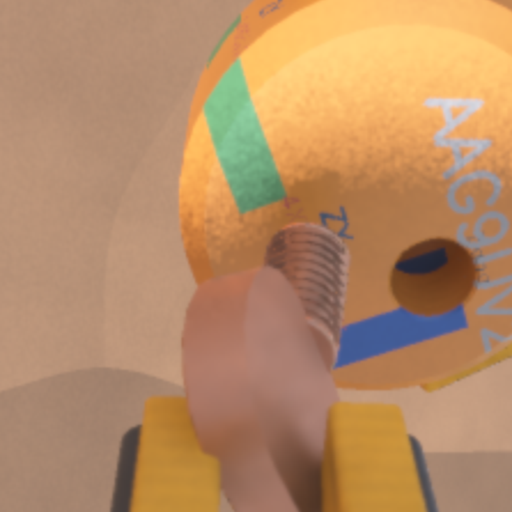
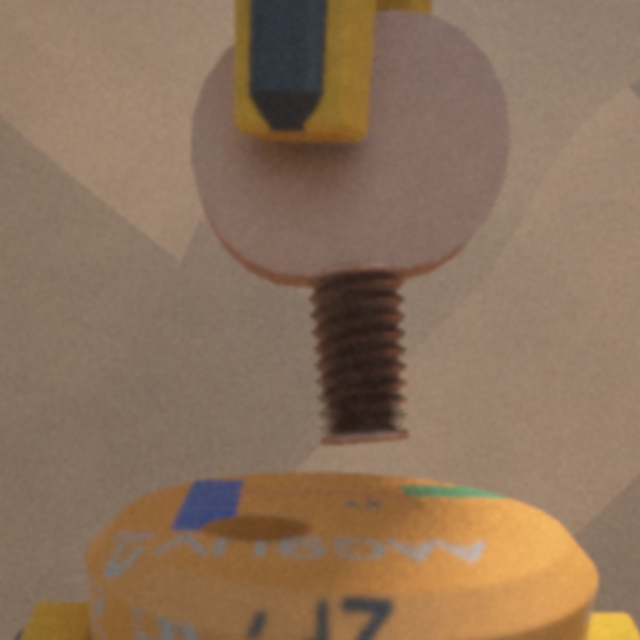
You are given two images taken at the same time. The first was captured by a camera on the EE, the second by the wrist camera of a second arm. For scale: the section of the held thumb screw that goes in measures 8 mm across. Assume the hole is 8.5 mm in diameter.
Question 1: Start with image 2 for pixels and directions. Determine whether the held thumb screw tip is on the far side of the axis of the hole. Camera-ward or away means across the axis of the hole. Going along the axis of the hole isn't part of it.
Yes

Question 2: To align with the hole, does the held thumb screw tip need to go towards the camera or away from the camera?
Towards

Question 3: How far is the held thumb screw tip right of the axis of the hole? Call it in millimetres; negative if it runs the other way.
8.6

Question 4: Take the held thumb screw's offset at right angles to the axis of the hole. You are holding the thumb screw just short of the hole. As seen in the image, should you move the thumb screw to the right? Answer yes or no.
No

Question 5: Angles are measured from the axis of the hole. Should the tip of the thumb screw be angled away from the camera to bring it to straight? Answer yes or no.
yes

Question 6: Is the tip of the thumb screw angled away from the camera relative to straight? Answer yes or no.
no

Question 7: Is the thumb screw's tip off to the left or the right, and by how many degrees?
The right, 6°

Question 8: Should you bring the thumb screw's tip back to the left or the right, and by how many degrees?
The left, 6°

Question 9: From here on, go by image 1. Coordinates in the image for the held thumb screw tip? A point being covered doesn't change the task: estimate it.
[308, 257]

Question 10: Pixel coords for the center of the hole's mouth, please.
[433, 280]

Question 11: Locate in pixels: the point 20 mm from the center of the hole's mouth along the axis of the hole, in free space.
[468, 396]

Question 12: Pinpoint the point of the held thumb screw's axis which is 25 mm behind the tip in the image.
[271, 457]

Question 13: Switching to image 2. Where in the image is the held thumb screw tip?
[364, 442]

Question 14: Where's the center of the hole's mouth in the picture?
[256, 524]

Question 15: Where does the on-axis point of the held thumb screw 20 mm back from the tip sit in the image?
[349, 178]

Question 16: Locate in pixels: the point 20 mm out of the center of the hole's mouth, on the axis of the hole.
[256, 225]

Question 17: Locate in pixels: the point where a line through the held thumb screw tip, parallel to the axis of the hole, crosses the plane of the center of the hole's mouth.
[361, 496]

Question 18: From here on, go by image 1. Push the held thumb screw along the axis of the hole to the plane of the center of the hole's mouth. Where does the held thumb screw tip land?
[306, 234]
